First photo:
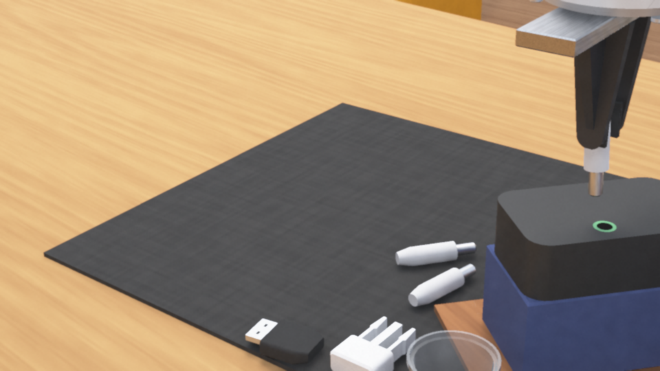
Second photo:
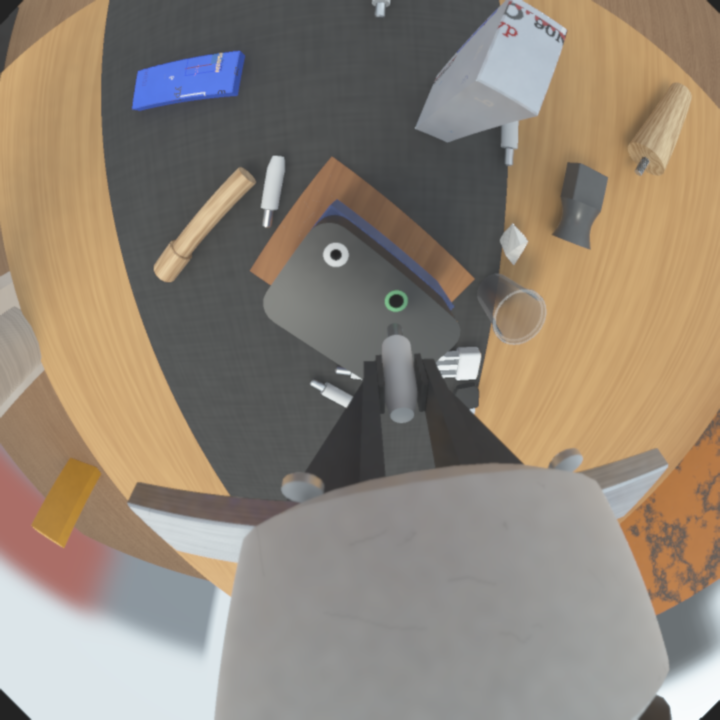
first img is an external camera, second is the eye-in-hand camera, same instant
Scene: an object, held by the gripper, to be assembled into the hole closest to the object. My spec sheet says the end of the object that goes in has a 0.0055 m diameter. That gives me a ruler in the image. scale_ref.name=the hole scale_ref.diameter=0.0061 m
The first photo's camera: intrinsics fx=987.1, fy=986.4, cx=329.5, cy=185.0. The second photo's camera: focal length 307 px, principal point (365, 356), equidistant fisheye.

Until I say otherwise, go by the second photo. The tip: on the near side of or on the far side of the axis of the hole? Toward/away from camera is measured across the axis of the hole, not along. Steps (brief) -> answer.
The second photo: tip at (394, 328), hole at (396, 301)
The first photo: tip at (595, 195), hole at (604, 226)
Let g be the gap along the axis, d the offset away from the second photo's camera, and s the offset to the right in the second photo
s ≈ -3.0 mm
In the second photo it looks 9.2 mm out along the axis: 0.4 g + 0.92 d + 0.03 s = 9.2
In the first photo it looks 11.6 mm out along the axis: 0.88 g + 0.06 d - 0.46 s = 11.6
Solving: g = 11.3 mm, d = 5.2 mm
Final answer: far side

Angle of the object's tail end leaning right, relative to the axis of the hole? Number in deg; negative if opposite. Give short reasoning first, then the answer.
Tip at (394, 328)
30 mm back along its center line: (399, 387)
If it were straight, that would be at (404, 379)
The difference has a component of 6.4 px left
At about 3.58 px/mm, that's 6.4 / 3.58 = 1.8 mm
Its tail end leans asin(1.8 / 30) = 3° that way, so its tip points right
Final answer: -3

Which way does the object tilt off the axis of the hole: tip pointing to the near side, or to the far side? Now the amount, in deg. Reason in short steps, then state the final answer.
If it were straight, the object would be seen about 29° from end-on
It's seen about 34° from end-on
Its tail end leans 34 - 29 = 5° to the far side, so its tip points to the near side
Final answer: near side, 5°
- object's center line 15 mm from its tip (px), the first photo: (596, 158)
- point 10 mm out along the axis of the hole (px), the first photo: (607, 203)
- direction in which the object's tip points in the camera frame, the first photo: [0.07, 0.93, 0.36]
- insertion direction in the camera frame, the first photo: [0.02, 0.90, 0.44]
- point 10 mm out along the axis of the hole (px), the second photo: (399, 312)
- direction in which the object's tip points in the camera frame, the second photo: [0.02, -0.62, 0.78]
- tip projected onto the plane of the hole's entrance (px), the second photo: (391, 315)
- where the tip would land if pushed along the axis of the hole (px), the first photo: (592, 220)
